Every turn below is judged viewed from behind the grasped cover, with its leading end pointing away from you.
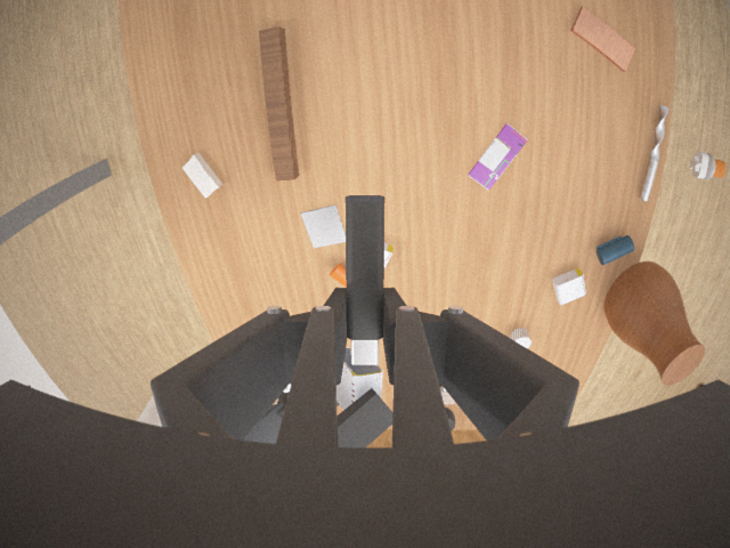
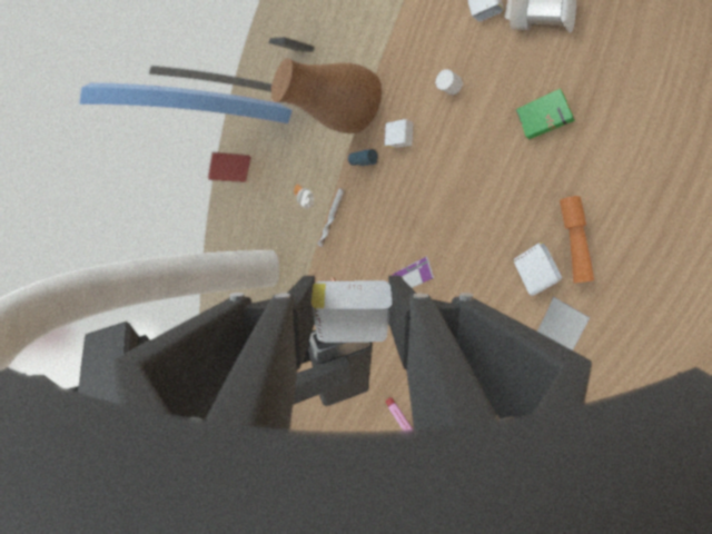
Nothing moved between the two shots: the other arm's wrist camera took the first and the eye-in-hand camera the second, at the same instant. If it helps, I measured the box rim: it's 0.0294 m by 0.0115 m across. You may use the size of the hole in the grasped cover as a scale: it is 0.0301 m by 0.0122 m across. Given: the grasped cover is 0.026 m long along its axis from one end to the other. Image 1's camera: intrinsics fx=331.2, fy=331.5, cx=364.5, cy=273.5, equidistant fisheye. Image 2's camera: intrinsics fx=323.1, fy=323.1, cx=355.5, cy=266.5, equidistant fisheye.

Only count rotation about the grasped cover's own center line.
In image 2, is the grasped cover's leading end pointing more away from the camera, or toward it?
away

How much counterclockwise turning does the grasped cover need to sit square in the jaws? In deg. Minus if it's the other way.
0
